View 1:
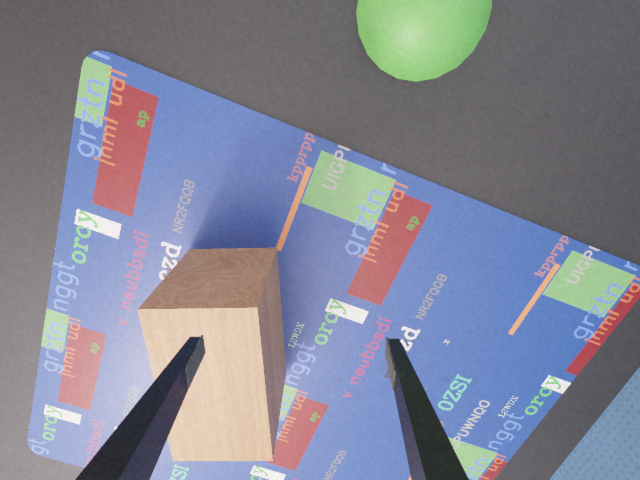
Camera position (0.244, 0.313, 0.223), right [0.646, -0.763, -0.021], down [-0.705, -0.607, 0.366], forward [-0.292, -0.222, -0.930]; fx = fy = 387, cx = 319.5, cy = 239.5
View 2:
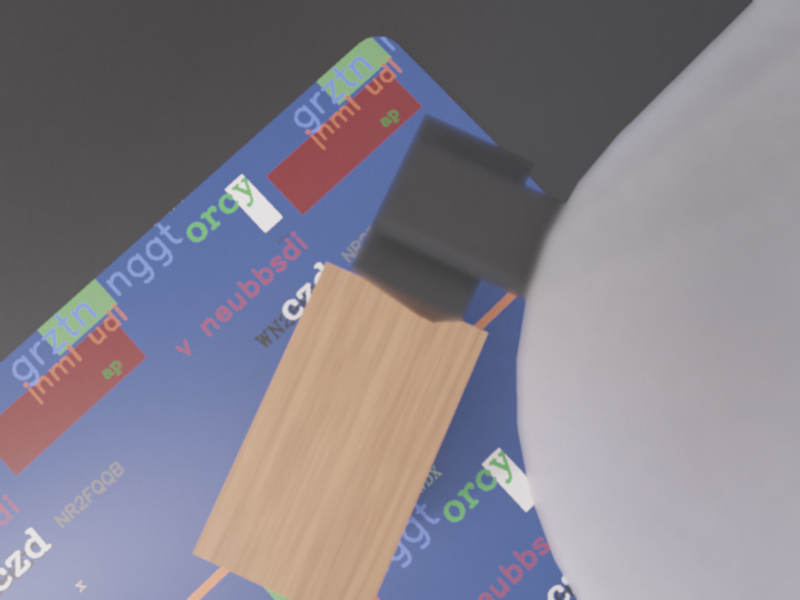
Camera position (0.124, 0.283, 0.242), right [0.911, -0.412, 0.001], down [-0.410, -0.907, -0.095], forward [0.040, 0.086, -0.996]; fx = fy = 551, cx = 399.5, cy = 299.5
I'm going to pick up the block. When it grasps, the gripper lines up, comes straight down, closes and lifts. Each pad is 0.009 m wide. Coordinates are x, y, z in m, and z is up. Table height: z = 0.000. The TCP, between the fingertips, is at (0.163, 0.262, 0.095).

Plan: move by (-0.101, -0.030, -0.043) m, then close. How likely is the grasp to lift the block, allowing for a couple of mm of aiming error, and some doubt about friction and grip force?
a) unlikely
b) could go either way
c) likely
b

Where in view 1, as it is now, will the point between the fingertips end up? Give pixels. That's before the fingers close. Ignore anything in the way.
(232, 433)

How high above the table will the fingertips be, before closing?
0.052 m

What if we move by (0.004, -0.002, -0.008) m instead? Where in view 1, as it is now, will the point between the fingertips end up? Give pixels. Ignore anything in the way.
(306, 328)

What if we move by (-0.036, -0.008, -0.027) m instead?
(265, 364)
